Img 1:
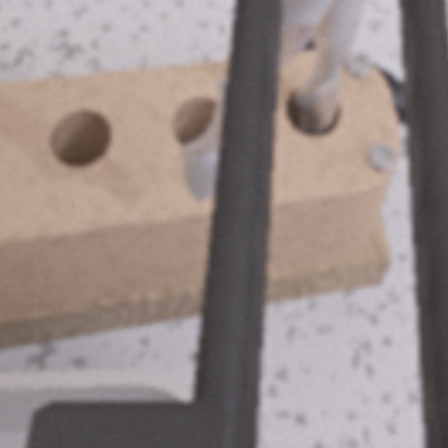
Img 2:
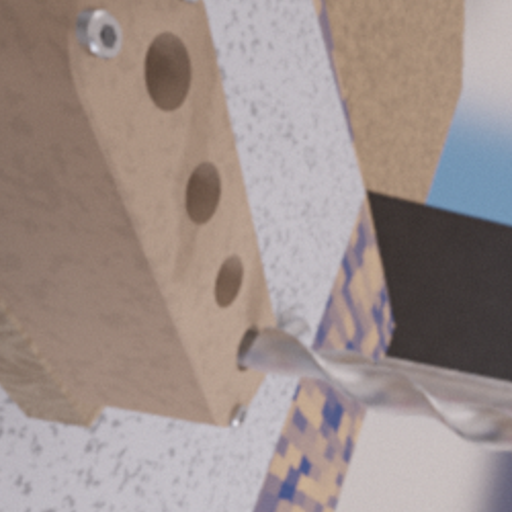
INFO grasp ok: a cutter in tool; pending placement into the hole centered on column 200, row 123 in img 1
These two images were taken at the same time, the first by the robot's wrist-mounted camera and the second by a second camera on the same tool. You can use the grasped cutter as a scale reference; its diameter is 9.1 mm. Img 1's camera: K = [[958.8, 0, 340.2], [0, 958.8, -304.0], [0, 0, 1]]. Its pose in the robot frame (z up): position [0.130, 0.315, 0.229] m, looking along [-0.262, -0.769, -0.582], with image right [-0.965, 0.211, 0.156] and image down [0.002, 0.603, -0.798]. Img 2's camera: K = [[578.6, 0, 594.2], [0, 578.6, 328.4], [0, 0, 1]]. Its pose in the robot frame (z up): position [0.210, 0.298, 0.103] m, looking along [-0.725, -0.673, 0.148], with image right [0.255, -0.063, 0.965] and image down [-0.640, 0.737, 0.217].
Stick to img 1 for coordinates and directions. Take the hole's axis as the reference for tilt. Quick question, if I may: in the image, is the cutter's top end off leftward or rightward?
It is off 12° rightward.
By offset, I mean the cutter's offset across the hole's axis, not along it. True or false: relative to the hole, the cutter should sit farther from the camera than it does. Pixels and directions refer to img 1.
True
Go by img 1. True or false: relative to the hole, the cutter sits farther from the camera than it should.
False
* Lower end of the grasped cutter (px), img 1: (194, 177)
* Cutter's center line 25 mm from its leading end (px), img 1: (235, 105)
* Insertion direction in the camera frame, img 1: [-0.16, 0.80, 0.58]
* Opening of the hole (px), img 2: (229, 281)
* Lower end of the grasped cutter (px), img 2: (255, 344)
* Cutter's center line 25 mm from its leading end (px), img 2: (383, 390)
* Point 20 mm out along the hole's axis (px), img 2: (326, 302)
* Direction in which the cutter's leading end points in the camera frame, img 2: [-0.89, -0.38, -0.25]
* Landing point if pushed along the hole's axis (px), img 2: (180, 329)
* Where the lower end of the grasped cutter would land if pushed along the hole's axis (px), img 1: (189, 213)
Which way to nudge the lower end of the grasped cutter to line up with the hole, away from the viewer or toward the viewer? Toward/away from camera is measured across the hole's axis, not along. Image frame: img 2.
Away
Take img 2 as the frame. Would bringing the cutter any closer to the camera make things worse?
Yes
